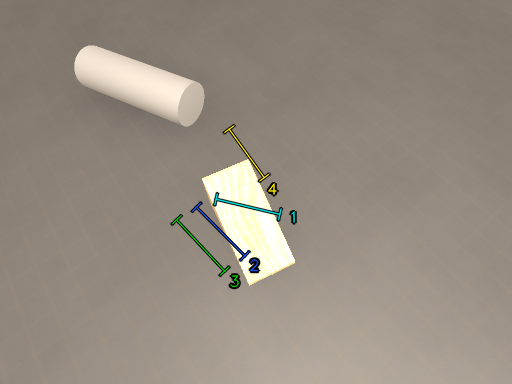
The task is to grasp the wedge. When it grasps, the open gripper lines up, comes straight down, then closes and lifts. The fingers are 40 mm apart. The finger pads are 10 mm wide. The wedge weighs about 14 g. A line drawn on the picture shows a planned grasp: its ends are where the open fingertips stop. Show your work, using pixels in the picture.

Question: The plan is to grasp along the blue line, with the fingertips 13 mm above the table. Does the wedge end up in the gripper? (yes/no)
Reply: Open fingertips: [196, 207] and [244, 255]
Way in: clear.
The fingers overlap it by 7 mm from their tips.
They meet a corner or a slope.
That's too steep for friction to hold.
Answer: no
